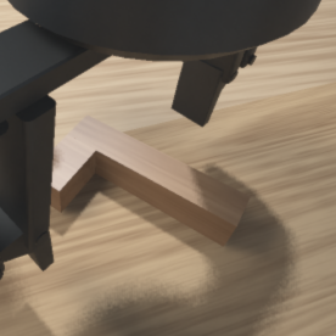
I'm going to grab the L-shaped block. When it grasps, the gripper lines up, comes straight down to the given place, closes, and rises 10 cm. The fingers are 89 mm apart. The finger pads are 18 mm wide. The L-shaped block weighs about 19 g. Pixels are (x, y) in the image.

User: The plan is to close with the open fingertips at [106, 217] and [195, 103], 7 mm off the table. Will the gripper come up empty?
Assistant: No.
